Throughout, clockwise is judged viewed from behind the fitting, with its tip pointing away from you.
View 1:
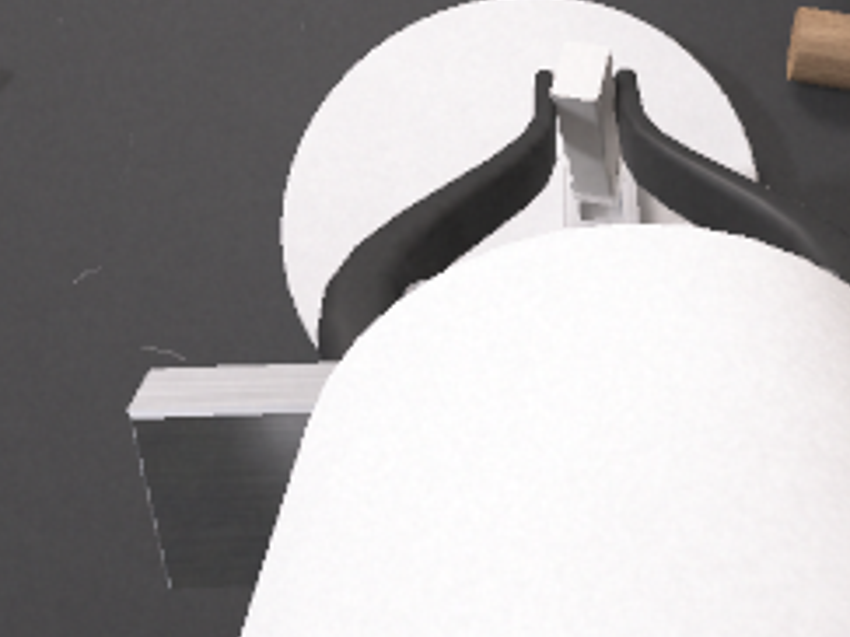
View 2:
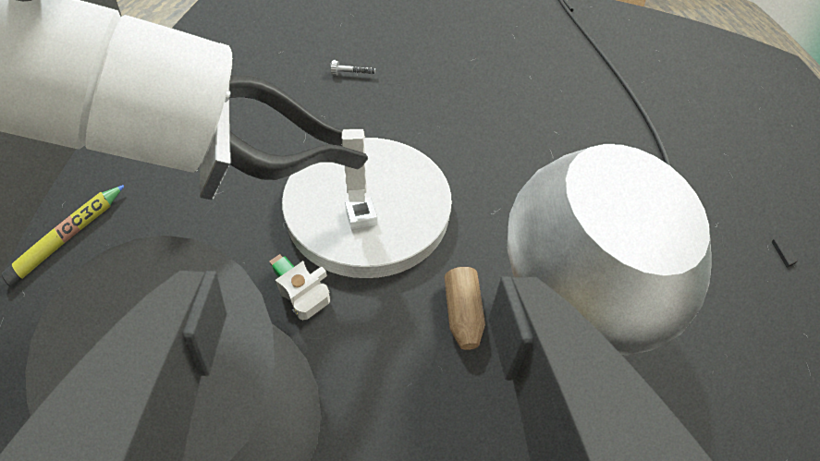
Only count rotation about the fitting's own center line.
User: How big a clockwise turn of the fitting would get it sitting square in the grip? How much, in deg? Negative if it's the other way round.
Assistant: -15
